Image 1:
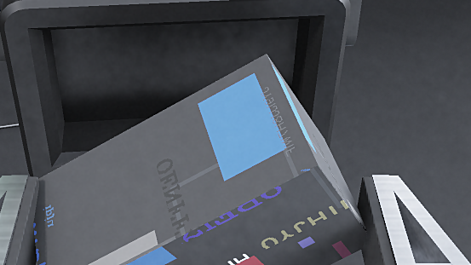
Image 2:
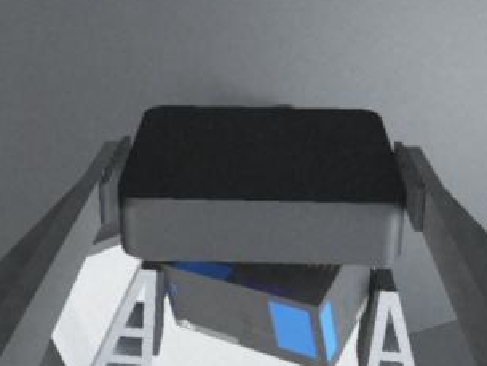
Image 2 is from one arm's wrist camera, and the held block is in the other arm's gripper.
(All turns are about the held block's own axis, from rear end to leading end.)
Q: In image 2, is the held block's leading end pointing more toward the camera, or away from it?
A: Toward
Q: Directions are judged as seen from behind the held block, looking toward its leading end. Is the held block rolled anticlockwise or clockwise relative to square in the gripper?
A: Anticlockwise
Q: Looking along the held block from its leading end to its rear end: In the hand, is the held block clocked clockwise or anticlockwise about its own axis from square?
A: Clockwise
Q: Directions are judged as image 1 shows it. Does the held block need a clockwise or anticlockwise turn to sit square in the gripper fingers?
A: Clockwise
